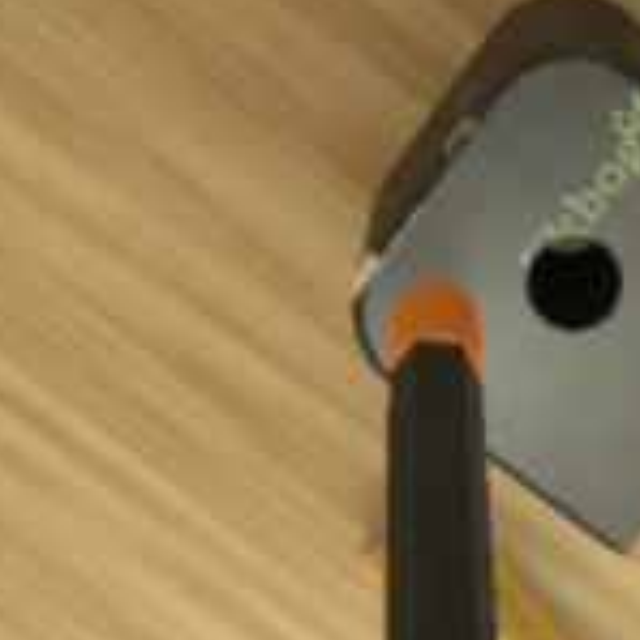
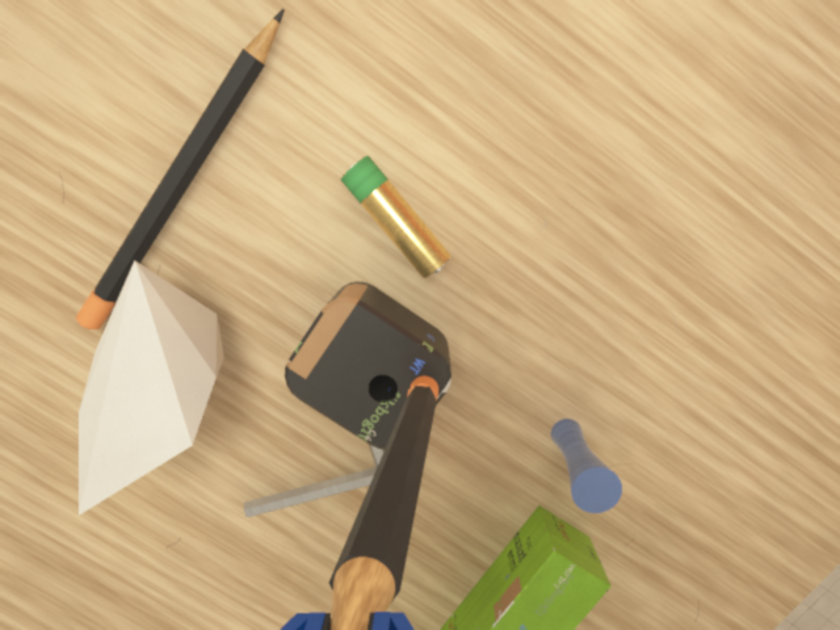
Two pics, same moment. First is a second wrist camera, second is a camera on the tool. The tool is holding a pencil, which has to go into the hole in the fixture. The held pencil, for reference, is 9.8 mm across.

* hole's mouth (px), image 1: [574, 283]
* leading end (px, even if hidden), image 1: [433, 318]
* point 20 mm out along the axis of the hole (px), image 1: [578, 338]
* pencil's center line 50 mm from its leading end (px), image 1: [439, 556]
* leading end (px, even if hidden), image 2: [424, 389]
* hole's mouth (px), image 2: [382, 388]
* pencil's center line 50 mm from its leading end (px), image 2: [412, 429]
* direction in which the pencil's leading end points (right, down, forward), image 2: [0.06, -0.09, 0.99]
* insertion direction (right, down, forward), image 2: [0.01, -0.23, 0.97]
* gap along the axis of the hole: 8 mm
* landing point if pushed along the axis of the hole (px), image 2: [425, 382]
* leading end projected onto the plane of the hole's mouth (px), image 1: [436, 298]
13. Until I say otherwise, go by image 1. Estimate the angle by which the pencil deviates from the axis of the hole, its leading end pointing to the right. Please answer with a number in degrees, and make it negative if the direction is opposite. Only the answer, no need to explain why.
-3
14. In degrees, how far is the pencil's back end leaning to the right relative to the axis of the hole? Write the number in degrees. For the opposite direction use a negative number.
+3
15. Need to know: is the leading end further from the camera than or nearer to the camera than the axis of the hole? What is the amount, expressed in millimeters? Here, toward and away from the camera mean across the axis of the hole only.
further, 2 mm
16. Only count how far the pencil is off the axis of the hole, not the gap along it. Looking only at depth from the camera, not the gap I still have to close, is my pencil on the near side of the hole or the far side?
It's on the far side.
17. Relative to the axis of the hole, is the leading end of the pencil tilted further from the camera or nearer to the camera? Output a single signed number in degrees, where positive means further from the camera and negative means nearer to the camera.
-8
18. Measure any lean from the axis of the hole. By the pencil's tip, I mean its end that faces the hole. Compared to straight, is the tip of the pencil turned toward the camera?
Yes
